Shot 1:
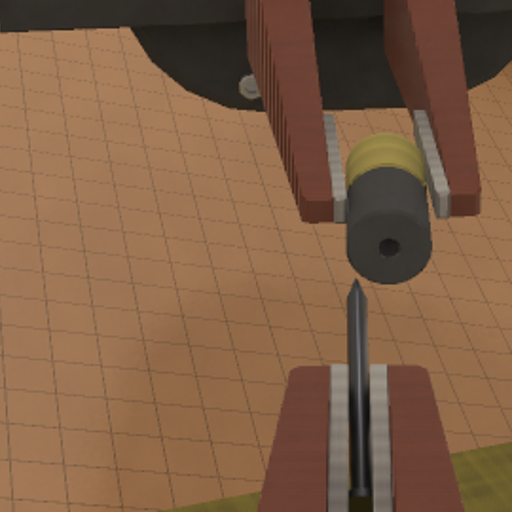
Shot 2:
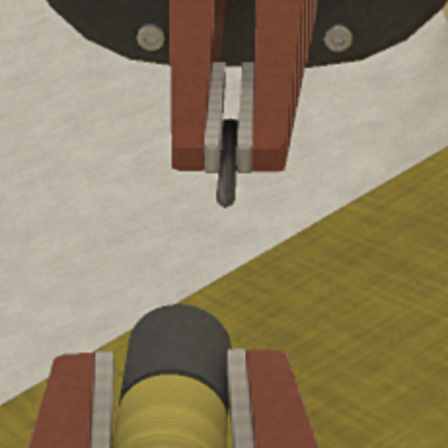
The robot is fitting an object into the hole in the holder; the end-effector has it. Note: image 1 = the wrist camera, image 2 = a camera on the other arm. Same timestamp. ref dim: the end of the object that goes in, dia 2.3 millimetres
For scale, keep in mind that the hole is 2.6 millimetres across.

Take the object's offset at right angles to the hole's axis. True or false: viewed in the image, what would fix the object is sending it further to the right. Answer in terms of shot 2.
False
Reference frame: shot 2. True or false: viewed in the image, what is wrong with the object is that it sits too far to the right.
True
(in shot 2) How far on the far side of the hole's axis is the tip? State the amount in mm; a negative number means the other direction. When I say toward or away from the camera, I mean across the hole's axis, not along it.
-6.9
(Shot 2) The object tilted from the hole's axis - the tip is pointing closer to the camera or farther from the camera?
Closer
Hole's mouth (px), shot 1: (389, 248)
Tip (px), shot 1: (356, 279)
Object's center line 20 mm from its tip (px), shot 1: (359, 409)
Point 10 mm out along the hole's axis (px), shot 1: (391, 289)
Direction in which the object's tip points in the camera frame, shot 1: [0.02, -0.60, 0.80]
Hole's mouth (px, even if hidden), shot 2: (180, 346)
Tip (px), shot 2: (224, 206)
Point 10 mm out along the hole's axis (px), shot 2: (185, 296)
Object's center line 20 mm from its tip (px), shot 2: (228, 162)
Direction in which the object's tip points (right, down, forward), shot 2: [-0.10, 0.23, -0.97]
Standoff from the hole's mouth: 19.0 mm
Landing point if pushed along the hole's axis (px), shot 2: (219, 293)
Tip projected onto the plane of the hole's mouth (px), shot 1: (355, 202)
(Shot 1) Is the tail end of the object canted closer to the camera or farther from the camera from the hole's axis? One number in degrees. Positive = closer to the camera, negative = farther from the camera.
-12
